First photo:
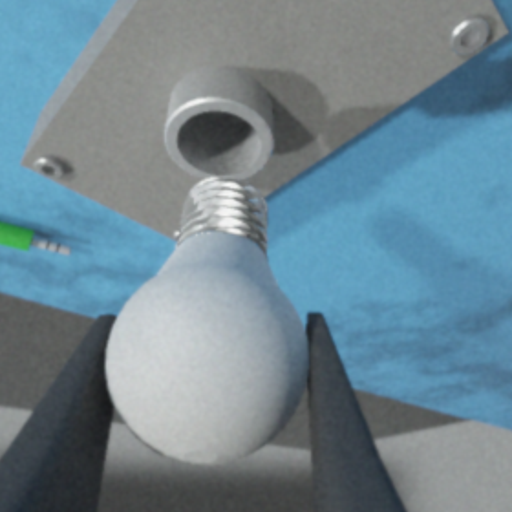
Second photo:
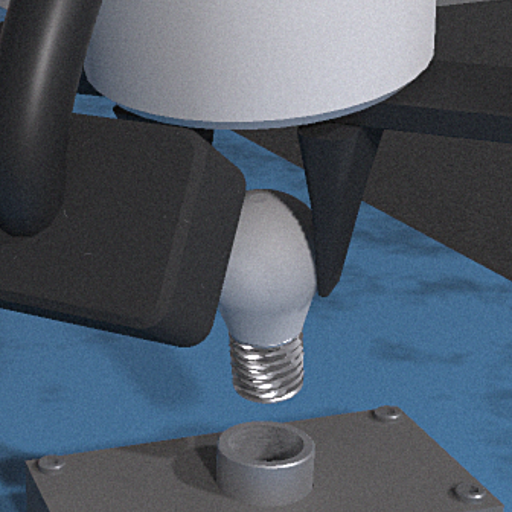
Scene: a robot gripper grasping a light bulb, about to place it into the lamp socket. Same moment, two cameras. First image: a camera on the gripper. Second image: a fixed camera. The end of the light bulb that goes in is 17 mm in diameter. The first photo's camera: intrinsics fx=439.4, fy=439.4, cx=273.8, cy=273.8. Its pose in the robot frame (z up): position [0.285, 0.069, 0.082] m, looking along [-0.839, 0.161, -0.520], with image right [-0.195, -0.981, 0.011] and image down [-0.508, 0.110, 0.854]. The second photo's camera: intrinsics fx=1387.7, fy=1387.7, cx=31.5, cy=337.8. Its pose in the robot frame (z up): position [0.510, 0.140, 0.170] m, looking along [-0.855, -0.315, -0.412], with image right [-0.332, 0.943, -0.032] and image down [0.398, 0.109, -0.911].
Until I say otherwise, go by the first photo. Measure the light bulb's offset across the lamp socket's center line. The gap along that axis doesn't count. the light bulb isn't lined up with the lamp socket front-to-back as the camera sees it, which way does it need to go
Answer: forward, toward the camera
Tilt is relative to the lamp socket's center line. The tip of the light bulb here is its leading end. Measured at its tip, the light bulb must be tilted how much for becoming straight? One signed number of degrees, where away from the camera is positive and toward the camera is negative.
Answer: -12°
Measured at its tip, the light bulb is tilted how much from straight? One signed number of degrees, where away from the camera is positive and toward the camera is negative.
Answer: +12°
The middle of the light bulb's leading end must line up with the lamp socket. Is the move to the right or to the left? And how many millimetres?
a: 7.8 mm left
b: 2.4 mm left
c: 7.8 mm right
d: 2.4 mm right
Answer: b
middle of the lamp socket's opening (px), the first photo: (219, 145)
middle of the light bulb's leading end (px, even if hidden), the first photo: (226, 208)
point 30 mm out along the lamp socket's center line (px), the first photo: (209, 266)
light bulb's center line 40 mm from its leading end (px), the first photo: (208, 386)
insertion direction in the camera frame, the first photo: [-0.01, -0.85, 0.52]
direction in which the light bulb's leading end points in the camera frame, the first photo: [-0.01, -0.73, 0.69]
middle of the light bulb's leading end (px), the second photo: (268, 383)
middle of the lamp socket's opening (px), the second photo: (265, 442)
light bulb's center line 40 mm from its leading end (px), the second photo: (260, 237)
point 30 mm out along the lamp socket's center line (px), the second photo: (270, 326)
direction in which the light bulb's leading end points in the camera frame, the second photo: [0.14, 0.81, 0.57]
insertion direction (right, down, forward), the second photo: [0.03, 0.91, 0.41]
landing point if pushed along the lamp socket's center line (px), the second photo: (265, 433)
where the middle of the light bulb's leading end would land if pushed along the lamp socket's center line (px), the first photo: (229, 161)
